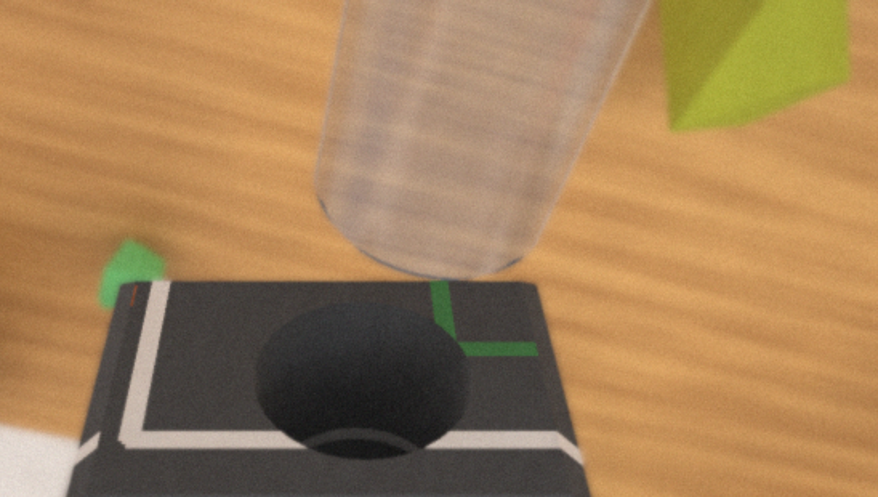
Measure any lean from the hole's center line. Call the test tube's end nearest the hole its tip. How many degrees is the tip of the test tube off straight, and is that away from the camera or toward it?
6°, away from the camera
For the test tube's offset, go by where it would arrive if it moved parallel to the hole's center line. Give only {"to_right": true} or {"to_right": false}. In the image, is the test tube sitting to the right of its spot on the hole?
{"to_right": true}
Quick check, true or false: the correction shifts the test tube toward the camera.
True
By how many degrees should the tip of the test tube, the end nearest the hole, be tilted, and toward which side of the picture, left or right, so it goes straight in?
9° to the right
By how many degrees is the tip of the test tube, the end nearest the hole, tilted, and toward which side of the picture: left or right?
9° to the left
